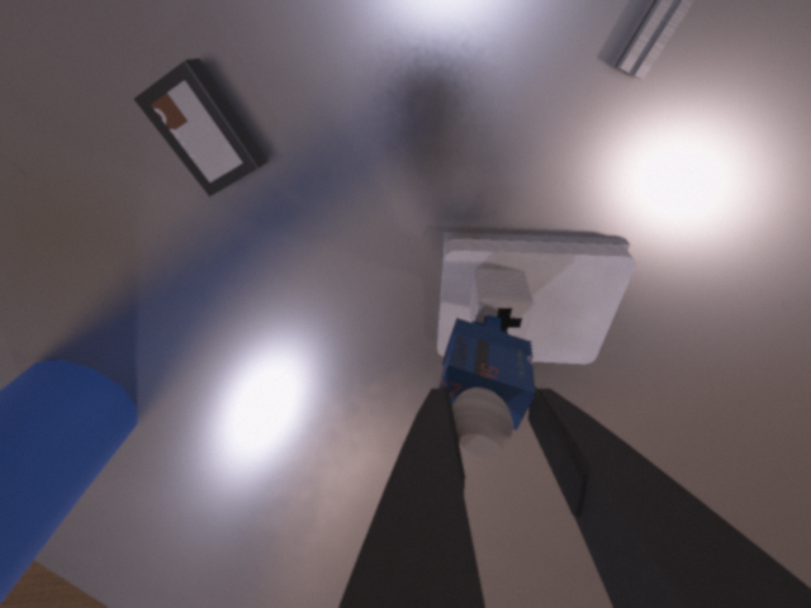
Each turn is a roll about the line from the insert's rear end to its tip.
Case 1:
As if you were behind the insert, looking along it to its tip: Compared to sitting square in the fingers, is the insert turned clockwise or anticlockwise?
clockwise

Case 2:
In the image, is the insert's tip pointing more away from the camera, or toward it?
away
